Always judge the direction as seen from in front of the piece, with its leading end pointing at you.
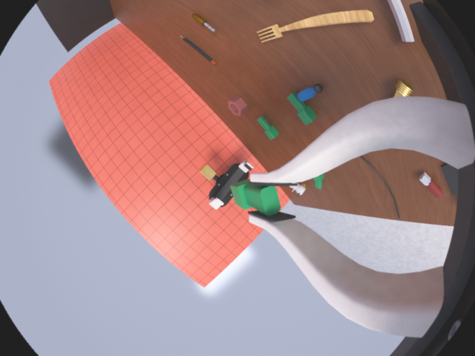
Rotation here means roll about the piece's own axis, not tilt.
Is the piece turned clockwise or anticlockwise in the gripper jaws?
Clockwise
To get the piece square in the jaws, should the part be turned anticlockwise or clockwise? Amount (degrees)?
Anticlockwise, 18°
